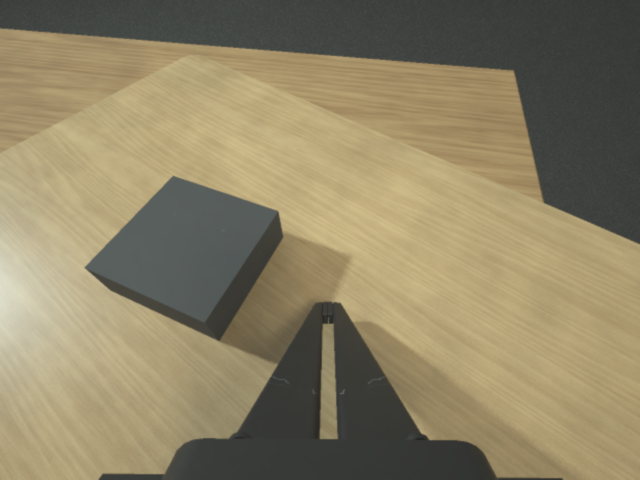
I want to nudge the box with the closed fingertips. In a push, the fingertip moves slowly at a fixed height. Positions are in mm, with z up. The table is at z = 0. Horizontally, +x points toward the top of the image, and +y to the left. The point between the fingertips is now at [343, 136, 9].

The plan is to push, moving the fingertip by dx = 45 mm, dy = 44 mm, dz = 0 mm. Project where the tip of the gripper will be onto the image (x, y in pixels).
[253, 236]

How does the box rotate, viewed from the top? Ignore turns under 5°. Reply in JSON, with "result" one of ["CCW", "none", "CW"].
{"result": "CCW"}

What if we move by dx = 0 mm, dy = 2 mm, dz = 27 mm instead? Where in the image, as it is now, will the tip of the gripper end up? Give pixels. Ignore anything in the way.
[323, 280]

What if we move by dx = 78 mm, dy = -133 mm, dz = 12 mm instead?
[543, 177]
